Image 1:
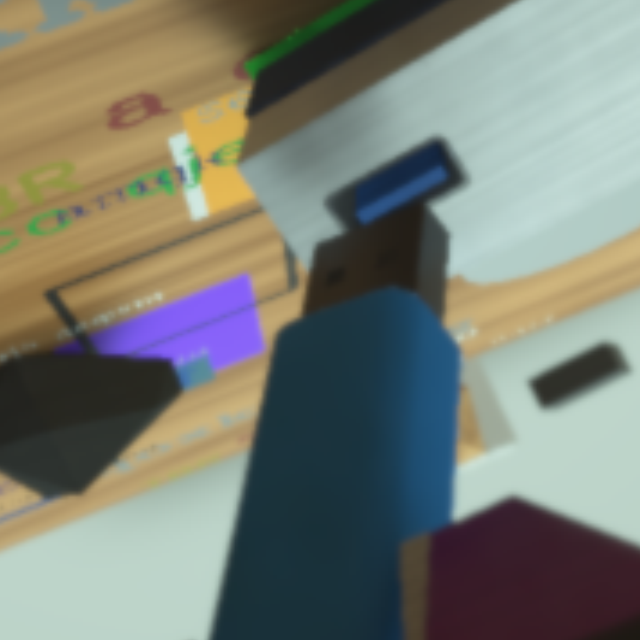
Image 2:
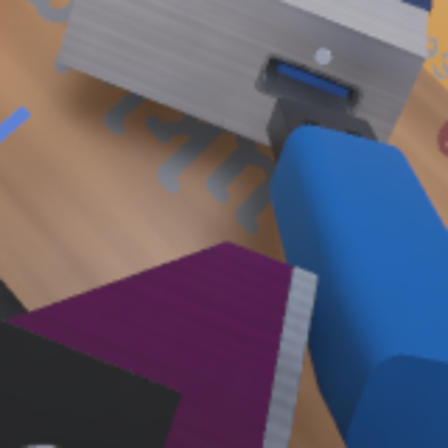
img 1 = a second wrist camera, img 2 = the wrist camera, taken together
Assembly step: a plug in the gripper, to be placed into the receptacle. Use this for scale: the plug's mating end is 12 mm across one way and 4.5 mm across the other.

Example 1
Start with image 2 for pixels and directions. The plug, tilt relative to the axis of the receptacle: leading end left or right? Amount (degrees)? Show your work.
Leading end at [317, 124]
30 mm back along its center line: [379, 276]
If it were straight, that would be at [273, 310]
The difference has a component of 94.1 px right
At about 11.22 px/mm, that's 94.1 / 11.22 = 8.4 mm
Its tail end leans asin(8.4 / 30) = 16° that way, so its leading end points left
Answer: left, 16°

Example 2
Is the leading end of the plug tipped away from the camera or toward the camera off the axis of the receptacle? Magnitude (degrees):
away, 10°

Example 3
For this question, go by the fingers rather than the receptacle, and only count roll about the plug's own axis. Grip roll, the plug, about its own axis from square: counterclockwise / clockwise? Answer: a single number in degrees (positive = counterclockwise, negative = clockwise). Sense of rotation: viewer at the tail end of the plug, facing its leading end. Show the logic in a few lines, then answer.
Across its leading end, its midline runs from [271, 112] to [362, 136]
Square in the fingers, that would run from [271, 111] to [361, 137]
So it's rolled about 2° counterclockwise
Answer: +2
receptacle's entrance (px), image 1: [396, 191]
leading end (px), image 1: [381, 238]
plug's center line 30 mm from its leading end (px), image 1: [339, 543]
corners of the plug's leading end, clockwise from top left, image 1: [313, 242], [425, 199], [452, 233], [340, 274]
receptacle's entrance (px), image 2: [309, 89]
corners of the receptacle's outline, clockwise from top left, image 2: [270, 55], [361, 91], [347, 122], [258, 87]
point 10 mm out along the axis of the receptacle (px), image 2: [297, 133]
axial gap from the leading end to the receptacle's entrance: 7.3 mm
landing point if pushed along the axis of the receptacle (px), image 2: [324, 93]
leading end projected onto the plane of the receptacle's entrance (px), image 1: [380, 204]

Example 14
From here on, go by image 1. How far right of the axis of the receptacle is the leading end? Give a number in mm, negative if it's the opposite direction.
-1.6

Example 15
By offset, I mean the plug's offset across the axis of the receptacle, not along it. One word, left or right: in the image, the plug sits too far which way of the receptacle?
left
